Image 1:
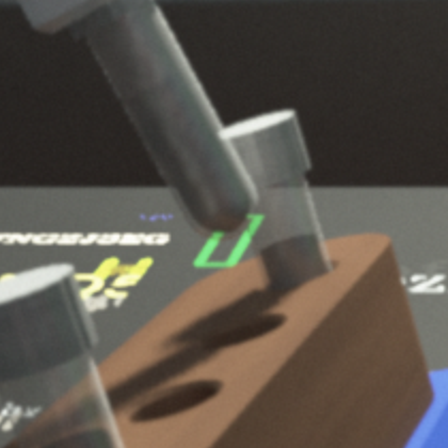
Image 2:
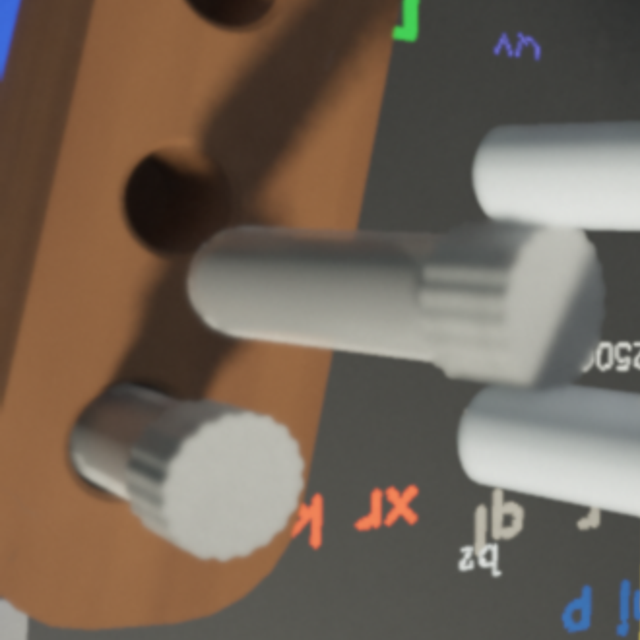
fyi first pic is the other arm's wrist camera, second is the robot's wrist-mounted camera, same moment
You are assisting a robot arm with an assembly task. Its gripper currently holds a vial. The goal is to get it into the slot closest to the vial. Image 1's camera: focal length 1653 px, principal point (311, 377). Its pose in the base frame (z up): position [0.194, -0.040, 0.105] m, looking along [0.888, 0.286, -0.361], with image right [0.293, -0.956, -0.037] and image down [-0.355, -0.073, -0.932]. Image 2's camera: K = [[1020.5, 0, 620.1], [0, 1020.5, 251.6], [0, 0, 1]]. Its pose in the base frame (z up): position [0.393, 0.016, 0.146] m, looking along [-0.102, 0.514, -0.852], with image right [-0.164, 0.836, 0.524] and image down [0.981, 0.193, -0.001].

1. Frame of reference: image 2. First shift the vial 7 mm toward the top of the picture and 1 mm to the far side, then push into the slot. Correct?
No. Swing the vial's back end 11 deg to the near side, pivoting on its tip. Then make that move, and push it straight in.
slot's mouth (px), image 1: (241, 331)
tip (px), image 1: (237, 234)
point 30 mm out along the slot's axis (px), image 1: (170, 110)
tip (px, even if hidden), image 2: (213, 278)
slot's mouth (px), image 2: (183, 200)
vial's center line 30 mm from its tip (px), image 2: (456, 298)
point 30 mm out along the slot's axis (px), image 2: (339, 205)
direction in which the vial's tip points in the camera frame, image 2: [-0.85, -0.04, 0.53]
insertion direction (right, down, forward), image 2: [-0.72, -0.05, 0.69]
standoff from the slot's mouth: 11 mm
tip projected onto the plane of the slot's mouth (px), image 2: (164, 271)
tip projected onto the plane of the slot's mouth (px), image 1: (262, 312)
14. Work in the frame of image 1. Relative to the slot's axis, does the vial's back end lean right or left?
left
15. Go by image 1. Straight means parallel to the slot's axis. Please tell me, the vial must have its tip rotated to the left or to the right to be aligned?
To the left.
